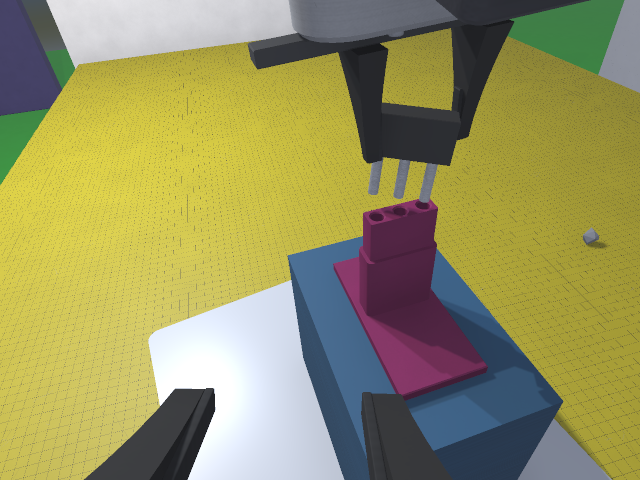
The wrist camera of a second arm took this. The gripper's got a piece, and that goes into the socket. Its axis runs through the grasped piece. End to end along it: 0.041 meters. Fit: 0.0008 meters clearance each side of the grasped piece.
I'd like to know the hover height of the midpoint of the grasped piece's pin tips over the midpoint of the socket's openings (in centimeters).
0.6 cm
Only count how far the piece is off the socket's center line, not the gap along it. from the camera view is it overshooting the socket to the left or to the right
to the left
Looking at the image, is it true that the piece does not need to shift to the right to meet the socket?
No
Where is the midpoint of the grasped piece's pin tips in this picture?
x=398, y=196
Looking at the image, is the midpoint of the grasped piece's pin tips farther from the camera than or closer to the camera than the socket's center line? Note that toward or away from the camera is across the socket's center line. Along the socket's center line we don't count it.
farther
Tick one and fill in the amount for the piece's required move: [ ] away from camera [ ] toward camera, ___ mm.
Toward camera, 3 mm
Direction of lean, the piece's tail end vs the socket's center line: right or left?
right
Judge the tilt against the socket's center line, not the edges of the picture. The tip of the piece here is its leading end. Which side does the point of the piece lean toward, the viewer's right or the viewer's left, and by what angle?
The viewer's left, 6°
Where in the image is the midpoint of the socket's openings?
x=400, y=210
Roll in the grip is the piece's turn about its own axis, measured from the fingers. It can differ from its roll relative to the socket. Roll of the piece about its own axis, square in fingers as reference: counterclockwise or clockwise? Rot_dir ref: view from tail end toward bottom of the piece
clockwise
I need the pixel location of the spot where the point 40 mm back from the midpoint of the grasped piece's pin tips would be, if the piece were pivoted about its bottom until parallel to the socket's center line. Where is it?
x=403, y=115
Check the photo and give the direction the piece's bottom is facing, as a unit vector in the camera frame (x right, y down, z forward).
[-0.05, 0.79, 0.61]
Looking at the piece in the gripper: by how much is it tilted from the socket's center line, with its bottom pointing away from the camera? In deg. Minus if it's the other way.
-3
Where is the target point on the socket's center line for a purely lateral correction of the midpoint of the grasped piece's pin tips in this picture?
x=401, y=199
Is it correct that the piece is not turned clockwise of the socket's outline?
No
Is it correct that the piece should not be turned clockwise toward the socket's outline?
Yes
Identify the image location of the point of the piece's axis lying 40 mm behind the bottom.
x=413, y=113
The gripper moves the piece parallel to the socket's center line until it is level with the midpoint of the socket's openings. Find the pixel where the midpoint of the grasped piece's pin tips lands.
x=397, y=207
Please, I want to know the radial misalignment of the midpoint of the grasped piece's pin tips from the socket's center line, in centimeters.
0.3 cm
